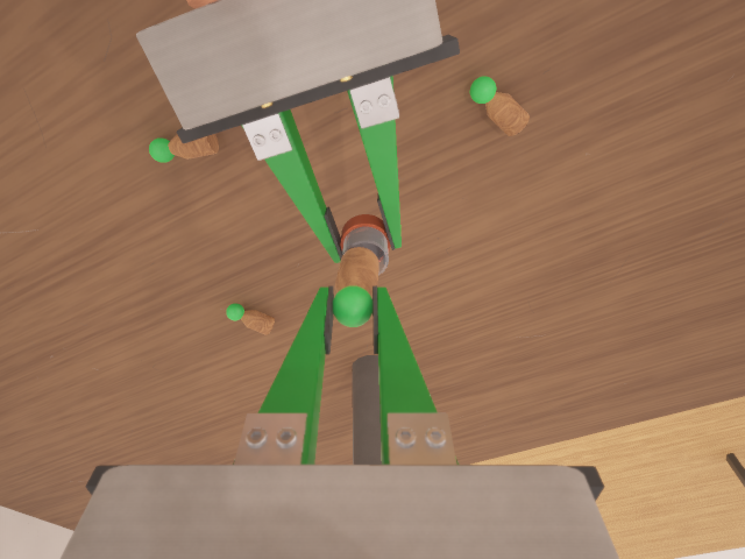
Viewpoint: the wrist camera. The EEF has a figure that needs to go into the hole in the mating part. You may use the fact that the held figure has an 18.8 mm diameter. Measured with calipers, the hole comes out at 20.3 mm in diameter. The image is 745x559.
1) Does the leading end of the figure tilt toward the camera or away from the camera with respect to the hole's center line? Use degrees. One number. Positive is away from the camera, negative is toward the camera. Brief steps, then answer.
If it were straight, the figure would be seen about 35° from end-on
It's seen about 27° from end-on
Its rear end leans 35 - 27 = 8° toward the camera, so its leading end points away from the camera
So: 8
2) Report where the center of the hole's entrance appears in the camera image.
(365, 260)
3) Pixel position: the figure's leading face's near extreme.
(360, 247)
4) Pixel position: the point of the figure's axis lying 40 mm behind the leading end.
(352, 309)
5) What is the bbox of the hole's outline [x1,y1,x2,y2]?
[345, 242, 385, 276]
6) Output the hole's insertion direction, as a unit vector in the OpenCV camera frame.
[0.01, -0.59, 0.81]
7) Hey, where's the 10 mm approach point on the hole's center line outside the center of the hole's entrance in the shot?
(365, 272)
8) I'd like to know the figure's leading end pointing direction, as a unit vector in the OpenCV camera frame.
[0.07, -0.47, 0.88]
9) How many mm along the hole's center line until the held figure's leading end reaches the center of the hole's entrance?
5.5 mm
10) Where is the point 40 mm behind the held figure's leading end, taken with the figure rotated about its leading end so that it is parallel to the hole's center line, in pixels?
(358, 320)
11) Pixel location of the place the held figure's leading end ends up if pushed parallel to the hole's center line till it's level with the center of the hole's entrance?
(360, 257)
